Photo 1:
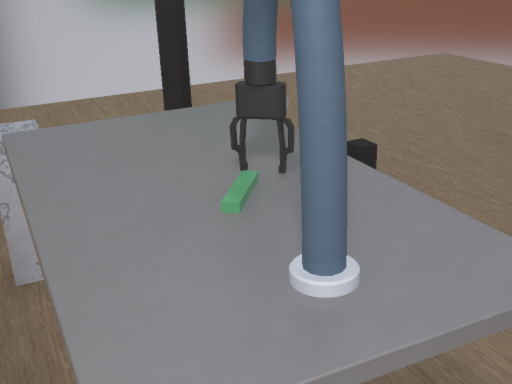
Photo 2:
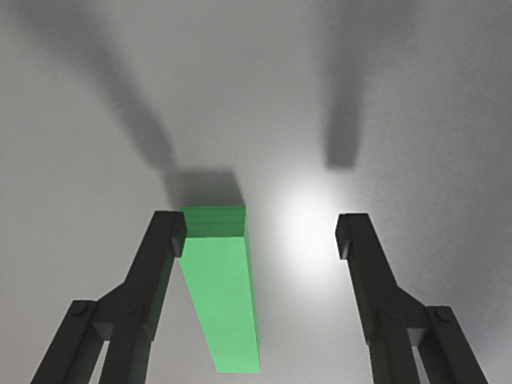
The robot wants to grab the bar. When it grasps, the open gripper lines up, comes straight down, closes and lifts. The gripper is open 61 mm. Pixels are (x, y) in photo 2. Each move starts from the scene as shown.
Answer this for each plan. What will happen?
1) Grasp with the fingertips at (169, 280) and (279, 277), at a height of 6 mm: It's held firmly, and lifts cleanly.
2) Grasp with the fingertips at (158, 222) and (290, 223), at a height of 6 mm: It's held firmly, and lifts cleanly.
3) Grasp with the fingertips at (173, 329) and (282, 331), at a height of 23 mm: The fingers miss it, and close on air.
